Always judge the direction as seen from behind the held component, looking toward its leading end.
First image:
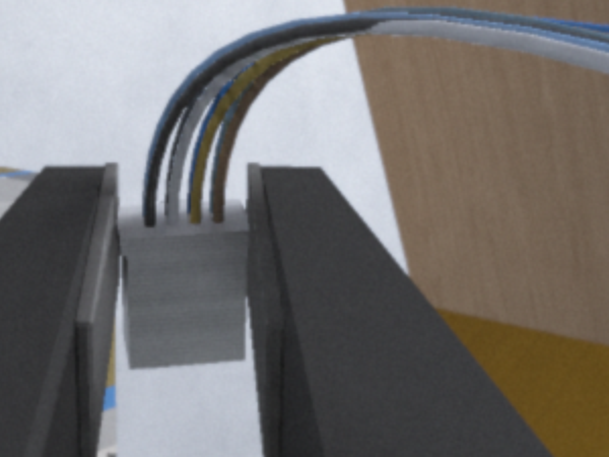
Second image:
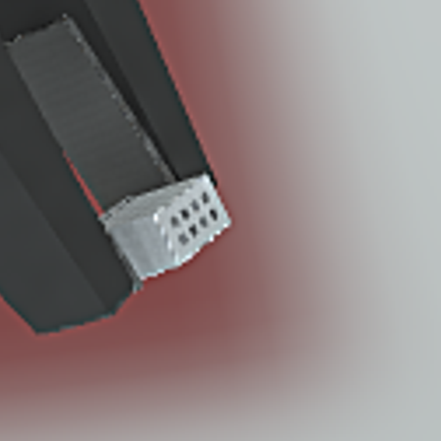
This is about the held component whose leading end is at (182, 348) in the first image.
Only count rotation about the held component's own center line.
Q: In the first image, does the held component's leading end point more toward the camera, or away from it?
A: Away

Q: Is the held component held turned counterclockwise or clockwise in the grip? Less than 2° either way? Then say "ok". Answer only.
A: Counterclockwise
